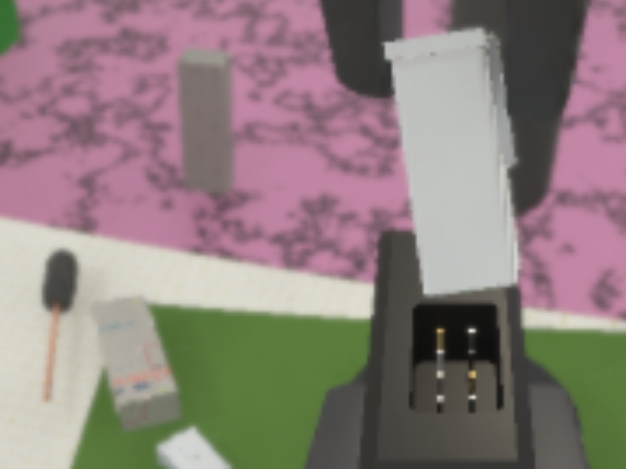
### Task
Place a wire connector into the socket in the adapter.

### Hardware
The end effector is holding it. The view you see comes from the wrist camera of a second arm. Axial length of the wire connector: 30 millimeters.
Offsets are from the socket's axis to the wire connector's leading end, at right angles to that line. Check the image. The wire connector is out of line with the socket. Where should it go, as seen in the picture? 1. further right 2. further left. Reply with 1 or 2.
2
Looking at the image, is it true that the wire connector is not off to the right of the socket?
No
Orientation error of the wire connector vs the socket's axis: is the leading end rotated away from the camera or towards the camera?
towards
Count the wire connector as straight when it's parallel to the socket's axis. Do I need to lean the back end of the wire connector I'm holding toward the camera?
Yes.
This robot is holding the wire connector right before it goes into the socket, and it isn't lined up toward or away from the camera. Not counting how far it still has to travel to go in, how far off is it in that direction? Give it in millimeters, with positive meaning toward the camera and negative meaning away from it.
-2 mm
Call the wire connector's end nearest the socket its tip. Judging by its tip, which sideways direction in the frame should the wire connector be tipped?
Left
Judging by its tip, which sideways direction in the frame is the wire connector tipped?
Right
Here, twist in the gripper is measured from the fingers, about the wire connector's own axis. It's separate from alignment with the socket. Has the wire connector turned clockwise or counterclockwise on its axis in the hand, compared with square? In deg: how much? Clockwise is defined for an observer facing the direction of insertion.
counterclockwise, 9°
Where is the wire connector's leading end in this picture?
[475, 279]
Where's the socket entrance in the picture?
[456, 354]
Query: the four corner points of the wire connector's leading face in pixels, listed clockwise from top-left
[440, 273], [519, 262], [517, 285], [423, 298]
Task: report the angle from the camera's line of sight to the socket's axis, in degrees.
45°
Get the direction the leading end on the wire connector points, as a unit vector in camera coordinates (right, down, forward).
[0.14, 0.99, 0.01]
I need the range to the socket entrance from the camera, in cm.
12.6 cm
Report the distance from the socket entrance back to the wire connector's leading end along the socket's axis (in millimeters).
11 mm
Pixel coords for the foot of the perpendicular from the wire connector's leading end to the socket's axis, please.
[456, 290]
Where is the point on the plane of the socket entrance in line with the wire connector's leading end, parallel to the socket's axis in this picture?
[473, 343]
